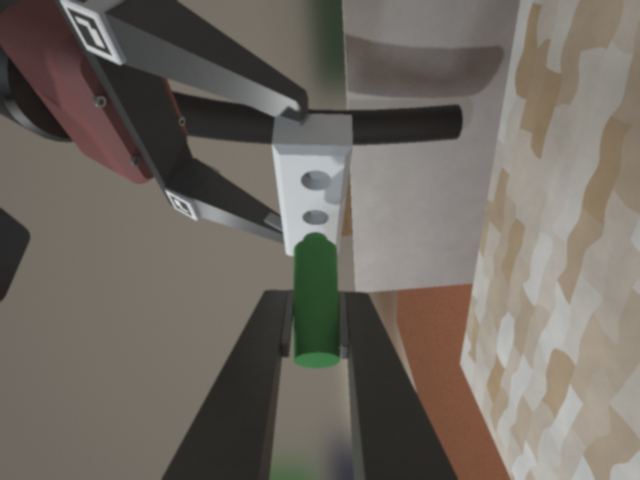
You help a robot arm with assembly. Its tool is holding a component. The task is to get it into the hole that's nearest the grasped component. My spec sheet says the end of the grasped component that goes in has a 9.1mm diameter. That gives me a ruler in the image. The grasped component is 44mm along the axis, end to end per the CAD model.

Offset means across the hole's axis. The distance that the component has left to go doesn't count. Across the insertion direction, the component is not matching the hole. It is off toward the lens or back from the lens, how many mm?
Toward the lens, 3 mm.
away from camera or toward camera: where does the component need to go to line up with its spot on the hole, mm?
away from camera, 3 mm
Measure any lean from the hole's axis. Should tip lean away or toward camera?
toward
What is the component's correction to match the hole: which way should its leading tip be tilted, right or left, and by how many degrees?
Right, 2 degrees
